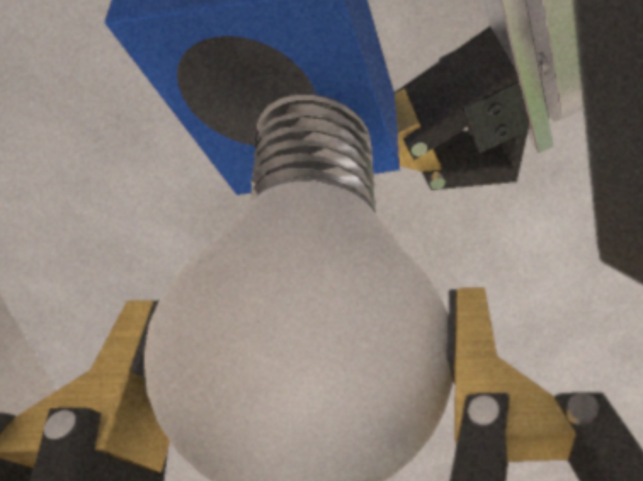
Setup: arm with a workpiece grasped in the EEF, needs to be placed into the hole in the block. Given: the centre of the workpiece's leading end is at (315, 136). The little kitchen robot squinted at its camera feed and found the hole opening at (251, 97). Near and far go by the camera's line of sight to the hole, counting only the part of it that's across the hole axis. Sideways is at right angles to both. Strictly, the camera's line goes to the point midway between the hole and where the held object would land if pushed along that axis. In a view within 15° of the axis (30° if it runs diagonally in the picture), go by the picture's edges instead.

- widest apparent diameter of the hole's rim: 149 px
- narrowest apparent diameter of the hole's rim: 101 px
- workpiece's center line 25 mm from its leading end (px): (315, 221)
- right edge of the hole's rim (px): (318, 112)
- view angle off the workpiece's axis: 43°
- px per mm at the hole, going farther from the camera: 3.9
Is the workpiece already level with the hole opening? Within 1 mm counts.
yes
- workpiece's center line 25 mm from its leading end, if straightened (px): (313, 219)
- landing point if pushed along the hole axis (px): (315, 133)
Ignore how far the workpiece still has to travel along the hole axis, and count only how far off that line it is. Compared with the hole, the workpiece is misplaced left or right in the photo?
Right
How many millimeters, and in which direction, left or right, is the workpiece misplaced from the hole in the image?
13.8 mm, right
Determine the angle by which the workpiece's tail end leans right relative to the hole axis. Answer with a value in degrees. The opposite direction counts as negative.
1
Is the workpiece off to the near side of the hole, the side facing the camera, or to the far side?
far
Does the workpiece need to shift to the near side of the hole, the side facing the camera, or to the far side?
near
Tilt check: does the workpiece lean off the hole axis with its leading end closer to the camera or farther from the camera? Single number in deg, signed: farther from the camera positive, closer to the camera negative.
-1
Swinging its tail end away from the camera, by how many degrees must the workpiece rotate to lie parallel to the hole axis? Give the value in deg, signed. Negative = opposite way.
-1
